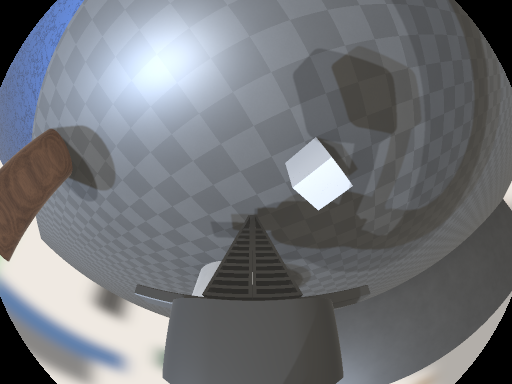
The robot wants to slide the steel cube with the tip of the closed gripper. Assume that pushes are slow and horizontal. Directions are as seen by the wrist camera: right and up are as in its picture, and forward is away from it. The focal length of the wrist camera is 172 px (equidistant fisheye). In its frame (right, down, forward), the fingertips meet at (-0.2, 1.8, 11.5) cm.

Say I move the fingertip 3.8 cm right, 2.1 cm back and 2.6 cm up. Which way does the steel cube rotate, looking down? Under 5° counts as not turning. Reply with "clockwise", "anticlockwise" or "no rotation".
anticlockwise

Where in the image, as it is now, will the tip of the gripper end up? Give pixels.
(317, 178)

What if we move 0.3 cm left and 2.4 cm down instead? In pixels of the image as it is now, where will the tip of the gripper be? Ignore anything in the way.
(248, 253)

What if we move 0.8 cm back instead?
(252, 221)

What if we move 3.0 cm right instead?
(296, 218)
